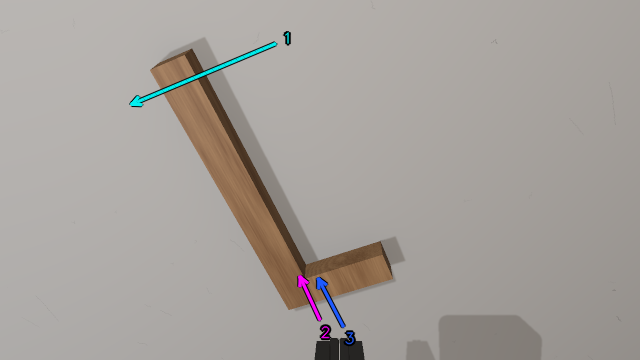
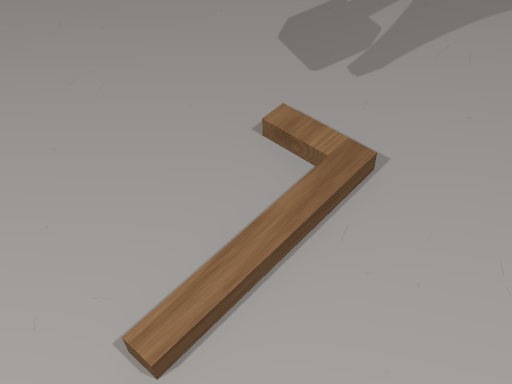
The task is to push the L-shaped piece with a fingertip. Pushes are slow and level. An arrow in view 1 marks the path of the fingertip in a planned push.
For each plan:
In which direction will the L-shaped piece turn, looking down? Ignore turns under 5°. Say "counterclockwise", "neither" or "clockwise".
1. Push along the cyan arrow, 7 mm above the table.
counterclockwise
